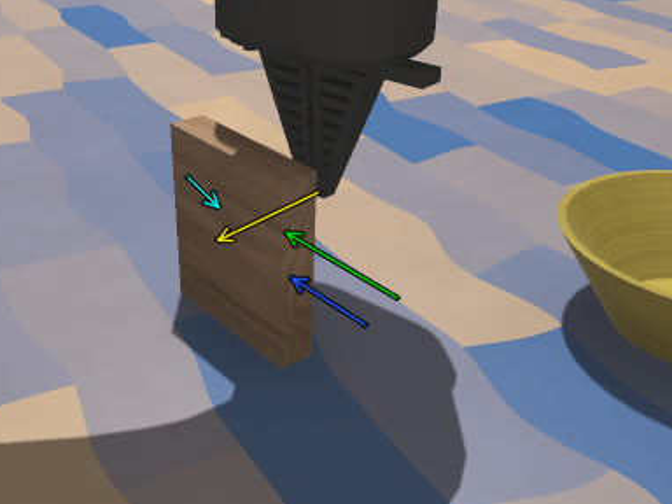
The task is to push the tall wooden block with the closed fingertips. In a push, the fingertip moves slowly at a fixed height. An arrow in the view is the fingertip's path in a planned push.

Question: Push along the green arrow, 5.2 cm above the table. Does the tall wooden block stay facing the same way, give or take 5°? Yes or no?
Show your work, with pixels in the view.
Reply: The push goes from [397, 298] to [286, 233].
In the view, it goes mostly left.
The center of mass is at [240, 238]. Projected to the push's height, it's at [240, 205].
The push's line passes through the center of mass.
Pushing left, through the center of mass, slides it with almost no turn.
Answer: Yes
